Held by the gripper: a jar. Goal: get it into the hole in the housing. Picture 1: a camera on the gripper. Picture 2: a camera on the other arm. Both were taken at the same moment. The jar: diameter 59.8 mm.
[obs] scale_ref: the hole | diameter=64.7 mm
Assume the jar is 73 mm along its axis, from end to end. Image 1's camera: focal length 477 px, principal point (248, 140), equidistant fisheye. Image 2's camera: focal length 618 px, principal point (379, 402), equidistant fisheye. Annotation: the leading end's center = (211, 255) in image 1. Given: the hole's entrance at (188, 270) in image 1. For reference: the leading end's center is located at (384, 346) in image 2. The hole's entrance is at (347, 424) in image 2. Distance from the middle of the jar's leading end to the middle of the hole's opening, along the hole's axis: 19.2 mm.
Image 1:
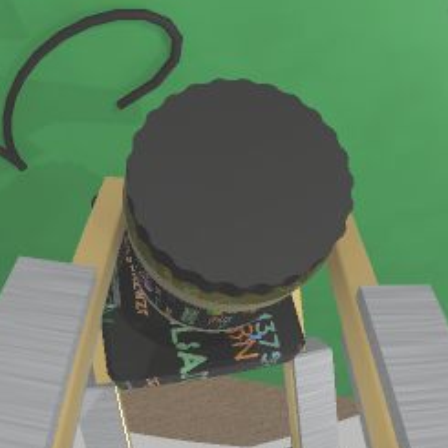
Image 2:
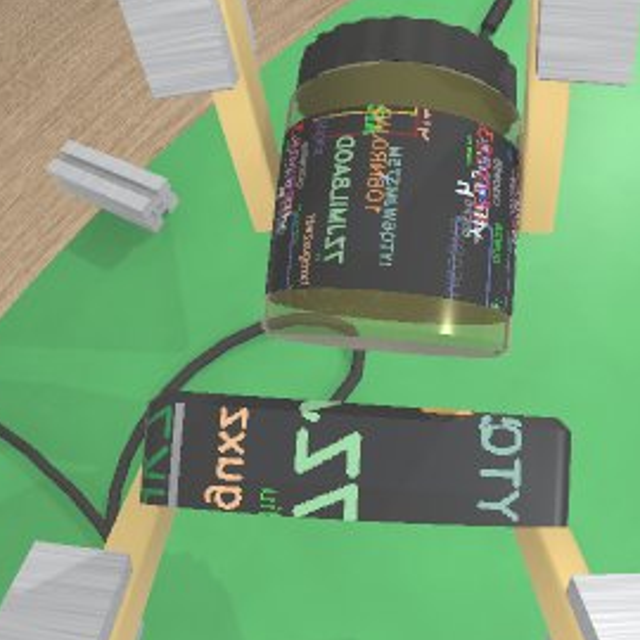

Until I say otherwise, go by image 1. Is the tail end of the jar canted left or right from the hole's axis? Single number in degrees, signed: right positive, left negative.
+3
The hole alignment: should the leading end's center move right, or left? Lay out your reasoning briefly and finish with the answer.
Leading end at (211, 255), hole at (188, 270)
Gap along the axis ≈ 19.2 mm
Pushed straight in, it lands at (208, 275)
Its miss has a component of 19.6 px right
Scale that way ≈ 2.41 px/mm
Offset = 19.6 / 2.41 = 8.1 mm
Answer: Left
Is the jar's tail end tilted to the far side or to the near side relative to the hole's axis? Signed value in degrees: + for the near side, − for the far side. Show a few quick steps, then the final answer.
If it were straight, the jar would be seen about 26° from end-on
It's seen about 17° from end-on
Its tail end leans 26 - 17 = 9° to the near side, so its leading end points to the far side
Answer: +9
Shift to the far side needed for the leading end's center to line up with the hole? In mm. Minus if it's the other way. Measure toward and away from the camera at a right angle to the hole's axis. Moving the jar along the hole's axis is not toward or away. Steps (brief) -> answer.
Image 1: leading end at (211, 255), hole at (188, 270)
Image 2: leading end at (384, 346), hole at (347, 424)
Let g be the gap along the axis, d the offset away from image 1's camera, and s the offset to the right in image 1
s ≈ 8.1 mm
In image 1 it looks 6.4 mm out along the axis: 0.4 g + 0.91 d - 0.05 s = 6.4
In image 2 it looks 19.4 mm out along the axis: 1.0 g - 0.09 d + 0.02 s = 19.4
Solving: g = 19.2 mm, d = -0.9 mm
Answer: +0.9
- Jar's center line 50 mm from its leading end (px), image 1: (230, 207)
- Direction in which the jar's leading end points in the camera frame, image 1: [-0.18, 0.50, 0.85]
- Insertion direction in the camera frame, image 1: [-0.13, 0.64, 0.76]
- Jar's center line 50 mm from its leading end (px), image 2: (401, 151)
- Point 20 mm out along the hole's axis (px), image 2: (353, 343)
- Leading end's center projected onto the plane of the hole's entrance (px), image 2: (380, 425)
